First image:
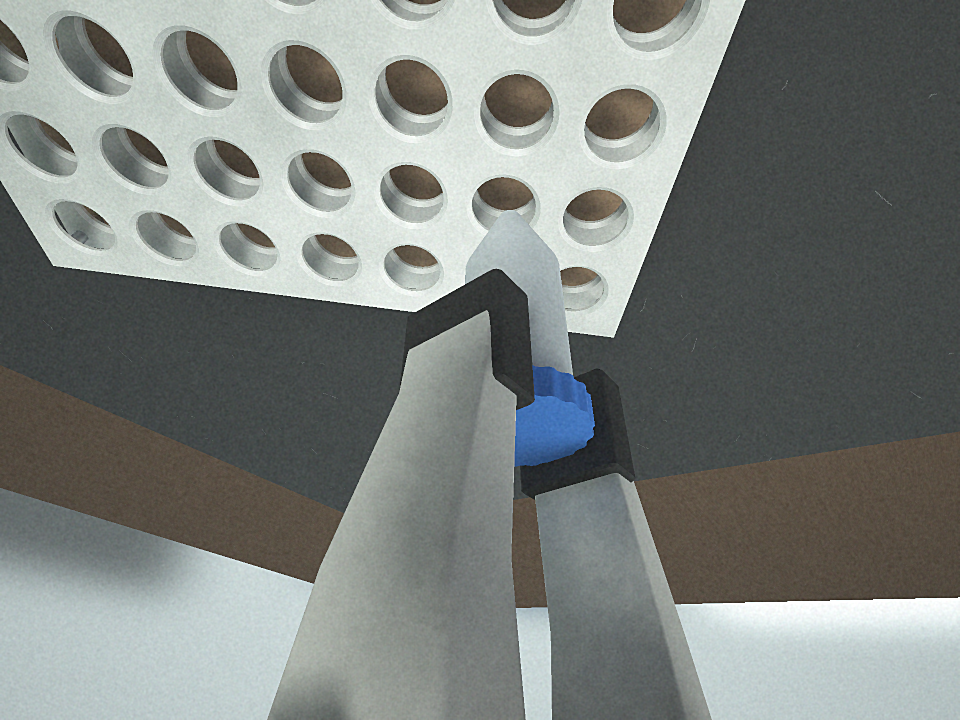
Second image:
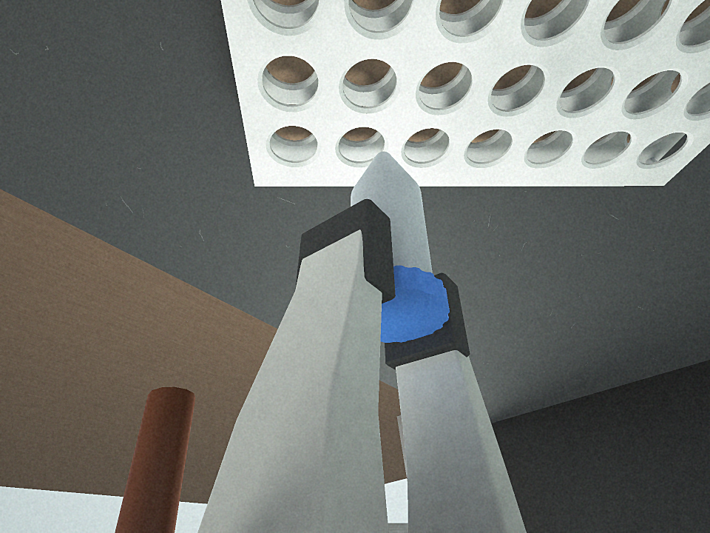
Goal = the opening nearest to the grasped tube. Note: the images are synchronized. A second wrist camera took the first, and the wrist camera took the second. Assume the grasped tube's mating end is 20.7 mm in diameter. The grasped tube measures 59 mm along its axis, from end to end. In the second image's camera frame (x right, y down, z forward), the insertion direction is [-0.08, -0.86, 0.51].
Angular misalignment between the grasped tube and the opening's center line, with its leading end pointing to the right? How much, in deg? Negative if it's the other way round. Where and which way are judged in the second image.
3.8
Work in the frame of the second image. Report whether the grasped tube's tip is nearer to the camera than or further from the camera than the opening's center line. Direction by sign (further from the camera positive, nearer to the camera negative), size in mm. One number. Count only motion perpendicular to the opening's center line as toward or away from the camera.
-5.8
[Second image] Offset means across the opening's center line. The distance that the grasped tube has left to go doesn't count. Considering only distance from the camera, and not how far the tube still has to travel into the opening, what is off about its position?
It is too close to the camera
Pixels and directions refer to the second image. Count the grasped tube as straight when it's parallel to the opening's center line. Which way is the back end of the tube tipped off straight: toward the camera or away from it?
The back end is tipped toward the camera.
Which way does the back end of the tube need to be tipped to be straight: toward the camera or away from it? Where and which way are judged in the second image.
The back end needs to be tipped away from the camera.
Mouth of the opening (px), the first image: (516, 115)
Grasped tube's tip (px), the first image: (509, 218)
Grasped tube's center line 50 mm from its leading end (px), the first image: (518, 392)
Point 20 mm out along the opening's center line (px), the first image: (513, 147)
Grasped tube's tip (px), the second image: (383, 158)
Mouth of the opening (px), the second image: (370, 87)
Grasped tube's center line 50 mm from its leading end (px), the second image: (391, 286)
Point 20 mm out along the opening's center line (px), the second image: (375, 121)
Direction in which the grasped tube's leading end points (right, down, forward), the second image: [0.00, -0.80, 0.60]
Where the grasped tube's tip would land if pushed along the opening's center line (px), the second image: (369, 73)
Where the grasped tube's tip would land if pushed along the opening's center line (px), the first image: (517, 135)
